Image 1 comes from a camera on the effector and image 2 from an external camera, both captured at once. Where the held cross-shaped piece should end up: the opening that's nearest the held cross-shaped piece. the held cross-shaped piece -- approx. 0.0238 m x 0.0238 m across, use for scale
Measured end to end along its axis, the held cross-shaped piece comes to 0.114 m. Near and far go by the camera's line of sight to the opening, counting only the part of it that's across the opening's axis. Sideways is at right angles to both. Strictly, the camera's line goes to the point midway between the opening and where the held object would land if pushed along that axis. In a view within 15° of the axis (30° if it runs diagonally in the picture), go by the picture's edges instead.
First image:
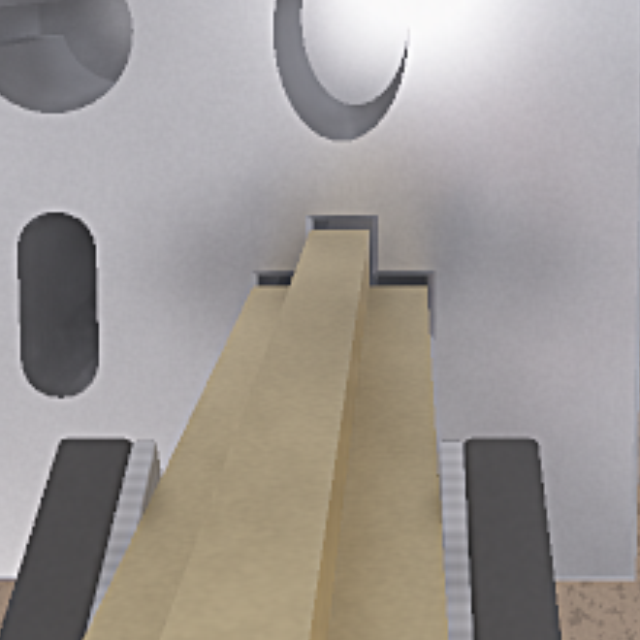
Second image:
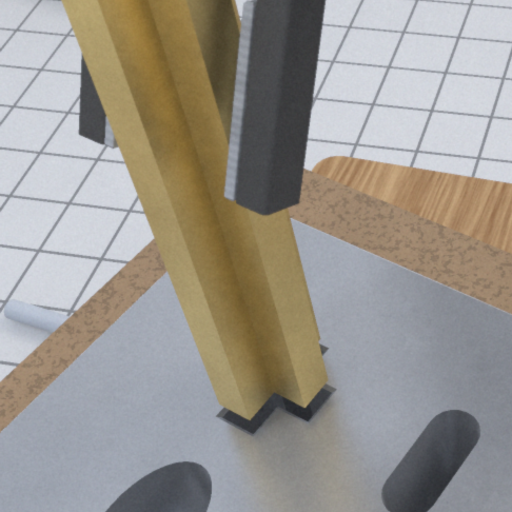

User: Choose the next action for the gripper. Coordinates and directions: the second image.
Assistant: It's lined up and straight, so slide it straight in.
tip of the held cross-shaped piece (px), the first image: [340, 314]
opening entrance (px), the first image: [342, 305]
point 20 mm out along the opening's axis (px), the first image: [333, 351]
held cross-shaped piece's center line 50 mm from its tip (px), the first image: [311, 464]
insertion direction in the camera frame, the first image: [0.00, -0.10, 0.99]
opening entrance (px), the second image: [273, 381]
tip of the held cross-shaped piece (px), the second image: [271, 370]
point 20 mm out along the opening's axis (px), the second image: [254, 322]
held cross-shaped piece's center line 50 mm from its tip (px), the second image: [217, 200]
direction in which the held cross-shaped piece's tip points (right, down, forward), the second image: [0.03, 0.67, 0.74]
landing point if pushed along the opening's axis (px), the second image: [274, 381]
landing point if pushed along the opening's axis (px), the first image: [341, 306]

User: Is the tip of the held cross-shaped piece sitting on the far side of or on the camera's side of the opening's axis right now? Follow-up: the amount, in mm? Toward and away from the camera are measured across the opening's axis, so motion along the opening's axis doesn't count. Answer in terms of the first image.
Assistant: 0 mm

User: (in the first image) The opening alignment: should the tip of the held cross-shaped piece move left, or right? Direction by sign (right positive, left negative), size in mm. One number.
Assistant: 0
